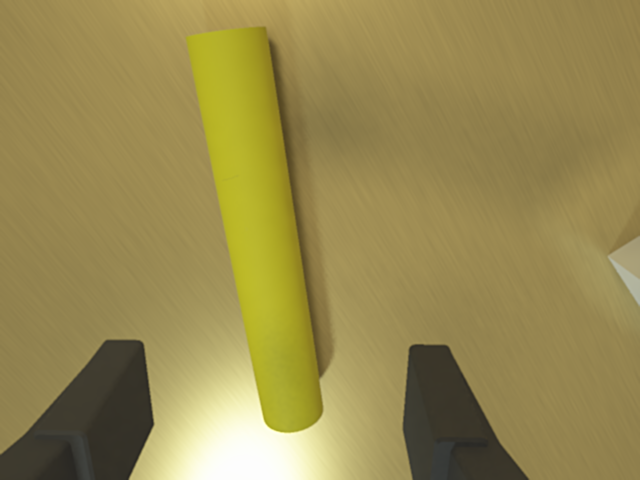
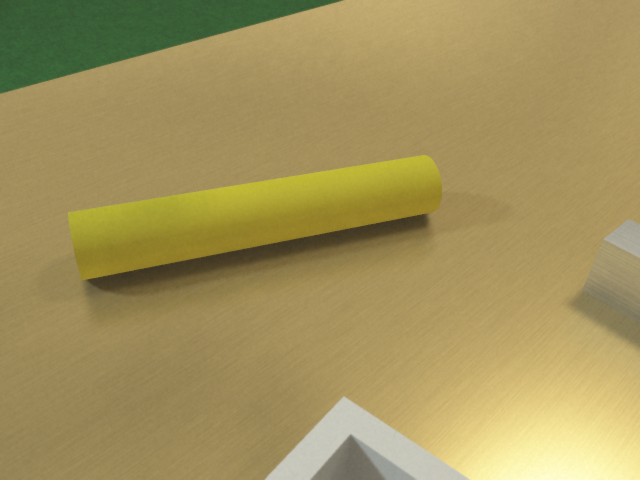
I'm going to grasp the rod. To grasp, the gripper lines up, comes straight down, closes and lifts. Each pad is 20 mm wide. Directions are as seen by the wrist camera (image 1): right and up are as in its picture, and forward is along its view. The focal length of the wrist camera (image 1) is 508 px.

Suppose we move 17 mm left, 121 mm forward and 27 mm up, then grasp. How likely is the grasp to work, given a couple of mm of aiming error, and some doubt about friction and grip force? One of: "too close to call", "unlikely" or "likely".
too close to call

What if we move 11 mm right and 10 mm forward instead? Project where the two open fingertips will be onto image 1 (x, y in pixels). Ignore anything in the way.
(211, 373) and (446, 377)

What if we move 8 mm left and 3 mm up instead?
(111, 371) and (366, 375)
